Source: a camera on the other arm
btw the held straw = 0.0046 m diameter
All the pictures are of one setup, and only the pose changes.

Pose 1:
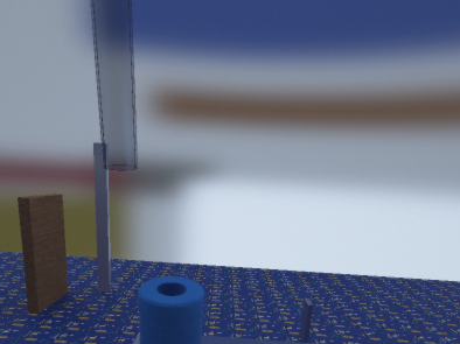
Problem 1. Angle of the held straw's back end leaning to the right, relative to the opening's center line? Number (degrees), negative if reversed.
-1
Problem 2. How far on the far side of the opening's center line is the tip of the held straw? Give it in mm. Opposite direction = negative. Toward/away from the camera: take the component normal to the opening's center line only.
-4
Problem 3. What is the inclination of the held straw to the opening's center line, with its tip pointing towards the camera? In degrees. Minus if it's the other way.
-1
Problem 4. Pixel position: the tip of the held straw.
(120, 167)
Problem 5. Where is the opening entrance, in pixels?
(171, 289)

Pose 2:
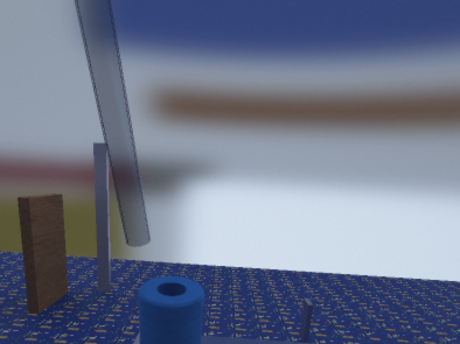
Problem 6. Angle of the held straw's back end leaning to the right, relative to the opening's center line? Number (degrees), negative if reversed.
-8
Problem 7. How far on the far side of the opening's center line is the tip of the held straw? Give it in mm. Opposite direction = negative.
8
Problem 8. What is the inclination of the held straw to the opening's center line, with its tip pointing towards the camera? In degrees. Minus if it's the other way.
-8
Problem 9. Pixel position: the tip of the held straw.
(138, 240)
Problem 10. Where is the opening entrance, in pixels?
(171, 289)

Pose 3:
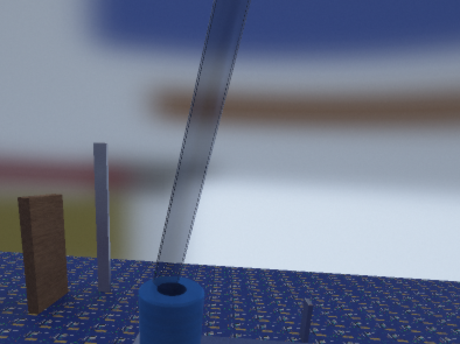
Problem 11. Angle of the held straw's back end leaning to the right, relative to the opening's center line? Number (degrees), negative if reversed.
11
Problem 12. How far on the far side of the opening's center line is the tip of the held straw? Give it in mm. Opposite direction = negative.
1
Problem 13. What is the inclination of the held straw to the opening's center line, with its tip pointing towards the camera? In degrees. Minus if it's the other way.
-2
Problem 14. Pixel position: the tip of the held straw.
(165, 283)
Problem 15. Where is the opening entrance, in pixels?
(171, 289)

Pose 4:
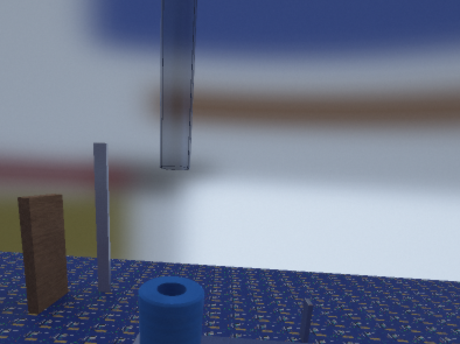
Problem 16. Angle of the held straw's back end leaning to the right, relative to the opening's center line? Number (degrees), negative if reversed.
0
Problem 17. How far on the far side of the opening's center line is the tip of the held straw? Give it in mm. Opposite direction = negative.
0
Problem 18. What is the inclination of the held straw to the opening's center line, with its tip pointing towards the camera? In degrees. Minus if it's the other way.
0
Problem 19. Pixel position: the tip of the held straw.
(174, 167)
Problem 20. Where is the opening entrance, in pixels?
(171, 289)
